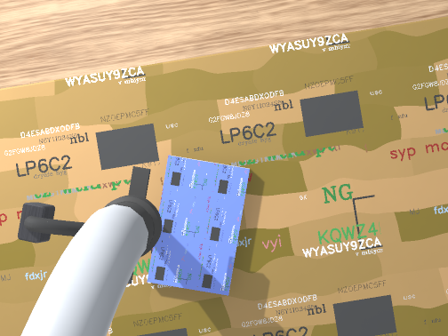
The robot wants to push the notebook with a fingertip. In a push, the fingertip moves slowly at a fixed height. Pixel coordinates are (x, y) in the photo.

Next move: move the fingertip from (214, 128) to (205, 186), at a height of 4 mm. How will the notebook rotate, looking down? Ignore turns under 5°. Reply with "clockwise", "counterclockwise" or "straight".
straight
